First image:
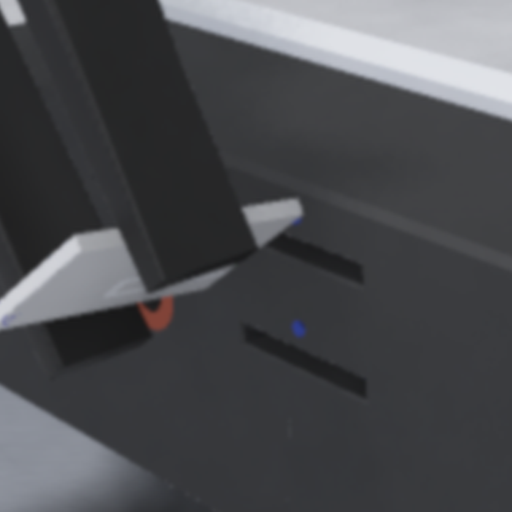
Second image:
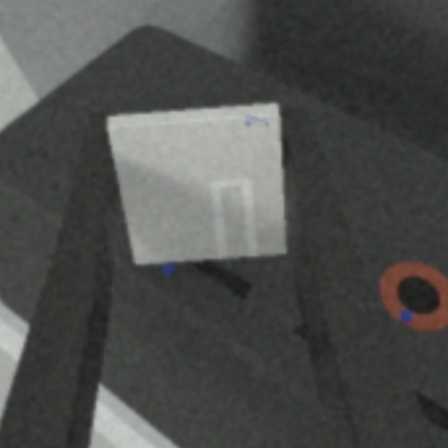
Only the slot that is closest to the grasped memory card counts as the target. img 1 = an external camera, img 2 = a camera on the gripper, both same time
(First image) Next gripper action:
Tilt the grasped memory card's back end 6.4° down in the image and 3.0° away from the camera, pivoting on its leading end. Roll it 38.1° clockwise, as seen from its back end. Move the grasped memory card 2.5 mm down in the image and 4.6 mm towards the camera. Then guide it straight in.
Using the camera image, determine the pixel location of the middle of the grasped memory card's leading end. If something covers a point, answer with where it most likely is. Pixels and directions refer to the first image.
(250, 244)
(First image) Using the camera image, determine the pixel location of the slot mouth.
(296, 250)
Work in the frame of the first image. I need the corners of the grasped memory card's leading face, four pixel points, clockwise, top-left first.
(200, 273), (298, 198), (304, 214), (206, 288)
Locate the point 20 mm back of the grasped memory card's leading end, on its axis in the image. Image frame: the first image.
(117, 269)
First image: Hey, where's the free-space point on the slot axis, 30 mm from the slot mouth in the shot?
(94, 318)
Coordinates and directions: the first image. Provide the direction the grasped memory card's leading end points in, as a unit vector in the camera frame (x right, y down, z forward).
[0.73, -0.08, 0.68]
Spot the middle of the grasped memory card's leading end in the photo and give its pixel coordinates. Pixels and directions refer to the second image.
(210, 253)
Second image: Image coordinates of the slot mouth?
(185, 250)
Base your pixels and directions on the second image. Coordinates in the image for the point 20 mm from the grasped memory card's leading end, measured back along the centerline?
(200, 171)
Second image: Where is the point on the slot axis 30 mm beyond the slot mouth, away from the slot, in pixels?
(181, 109)
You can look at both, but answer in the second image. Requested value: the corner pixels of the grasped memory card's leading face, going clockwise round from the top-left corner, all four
(136, 252), (284, 242), (286, 254), (135, 265)
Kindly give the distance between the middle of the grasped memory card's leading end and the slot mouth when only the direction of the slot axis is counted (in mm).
3.2
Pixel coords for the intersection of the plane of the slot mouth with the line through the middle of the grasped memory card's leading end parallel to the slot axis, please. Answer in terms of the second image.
(210, 267)
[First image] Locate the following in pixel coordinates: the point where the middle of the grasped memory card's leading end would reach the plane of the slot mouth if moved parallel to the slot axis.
(270, 238)
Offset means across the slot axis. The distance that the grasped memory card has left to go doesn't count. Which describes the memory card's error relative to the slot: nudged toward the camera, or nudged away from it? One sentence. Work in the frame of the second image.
It's nudged toward the camera.
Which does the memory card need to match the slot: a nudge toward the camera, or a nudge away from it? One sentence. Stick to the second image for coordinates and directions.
It needs a nudge away from the camera.
